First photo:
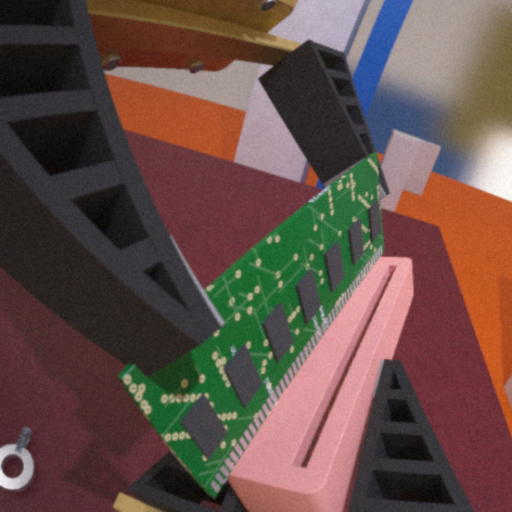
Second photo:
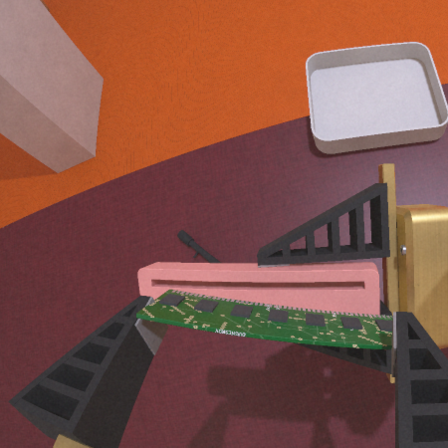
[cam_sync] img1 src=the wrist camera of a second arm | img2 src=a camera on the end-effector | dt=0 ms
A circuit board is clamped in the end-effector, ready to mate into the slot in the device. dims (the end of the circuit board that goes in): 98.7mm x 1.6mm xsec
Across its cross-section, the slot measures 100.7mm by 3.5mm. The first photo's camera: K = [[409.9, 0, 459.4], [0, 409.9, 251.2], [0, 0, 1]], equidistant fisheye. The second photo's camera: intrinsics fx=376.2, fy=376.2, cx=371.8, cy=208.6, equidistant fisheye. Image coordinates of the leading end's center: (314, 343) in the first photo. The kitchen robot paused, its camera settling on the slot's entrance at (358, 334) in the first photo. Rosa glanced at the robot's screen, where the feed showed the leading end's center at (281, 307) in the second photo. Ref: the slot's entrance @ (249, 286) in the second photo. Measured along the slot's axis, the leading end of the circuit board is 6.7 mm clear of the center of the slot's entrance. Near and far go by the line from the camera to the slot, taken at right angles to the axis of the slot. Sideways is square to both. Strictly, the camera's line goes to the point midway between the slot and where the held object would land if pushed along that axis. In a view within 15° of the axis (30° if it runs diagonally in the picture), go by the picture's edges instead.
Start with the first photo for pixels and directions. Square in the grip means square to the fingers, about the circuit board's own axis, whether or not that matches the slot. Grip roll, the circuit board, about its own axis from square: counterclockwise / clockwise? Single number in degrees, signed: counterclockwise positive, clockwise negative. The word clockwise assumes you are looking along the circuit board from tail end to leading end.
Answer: -7
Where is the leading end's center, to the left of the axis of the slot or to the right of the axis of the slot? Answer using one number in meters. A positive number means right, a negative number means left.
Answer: -0.0129
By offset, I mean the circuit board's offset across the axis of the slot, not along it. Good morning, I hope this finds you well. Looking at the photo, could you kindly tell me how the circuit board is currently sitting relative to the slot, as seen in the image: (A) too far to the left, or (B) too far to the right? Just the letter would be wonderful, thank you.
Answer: A
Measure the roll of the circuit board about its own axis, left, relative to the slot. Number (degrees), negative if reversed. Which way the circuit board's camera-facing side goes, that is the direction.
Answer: 9
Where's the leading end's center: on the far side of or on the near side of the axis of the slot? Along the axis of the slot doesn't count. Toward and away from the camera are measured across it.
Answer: Near side
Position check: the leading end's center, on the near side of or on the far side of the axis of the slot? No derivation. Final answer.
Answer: Near side
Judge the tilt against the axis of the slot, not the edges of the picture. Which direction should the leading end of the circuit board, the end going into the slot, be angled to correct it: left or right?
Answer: left
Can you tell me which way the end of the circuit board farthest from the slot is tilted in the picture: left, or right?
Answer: Left
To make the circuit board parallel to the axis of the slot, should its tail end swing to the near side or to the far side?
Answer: Far side
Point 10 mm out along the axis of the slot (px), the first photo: (354, 306)
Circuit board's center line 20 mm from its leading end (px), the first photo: (299, 282)
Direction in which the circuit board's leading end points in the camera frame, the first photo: [-0.02, 0.86, 0.52]
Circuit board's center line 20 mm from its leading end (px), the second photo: (279, 322)
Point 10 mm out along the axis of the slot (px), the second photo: (243, 292)
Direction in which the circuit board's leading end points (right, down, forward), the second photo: [-0.18, -0.03, 0.98]
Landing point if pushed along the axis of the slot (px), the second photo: (284, 302)
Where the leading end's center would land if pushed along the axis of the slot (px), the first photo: (319, 363)
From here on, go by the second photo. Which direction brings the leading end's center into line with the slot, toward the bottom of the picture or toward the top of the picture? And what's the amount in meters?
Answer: 0.0070 m up
